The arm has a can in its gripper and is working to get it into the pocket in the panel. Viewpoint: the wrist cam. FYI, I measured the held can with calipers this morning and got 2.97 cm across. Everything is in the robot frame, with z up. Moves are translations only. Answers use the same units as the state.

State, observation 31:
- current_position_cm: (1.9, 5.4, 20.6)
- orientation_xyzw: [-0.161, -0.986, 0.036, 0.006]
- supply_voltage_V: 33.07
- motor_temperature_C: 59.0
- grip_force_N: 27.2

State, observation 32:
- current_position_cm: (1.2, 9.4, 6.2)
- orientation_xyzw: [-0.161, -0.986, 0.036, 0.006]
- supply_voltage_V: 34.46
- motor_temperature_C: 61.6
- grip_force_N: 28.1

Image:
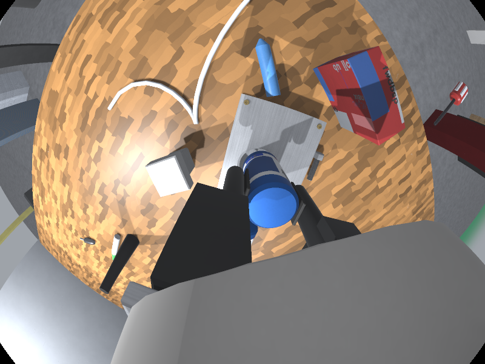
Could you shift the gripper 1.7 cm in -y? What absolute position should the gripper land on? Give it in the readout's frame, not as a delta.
(1.2, 7.7, 6.2)

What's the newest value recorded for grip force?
28.1 N
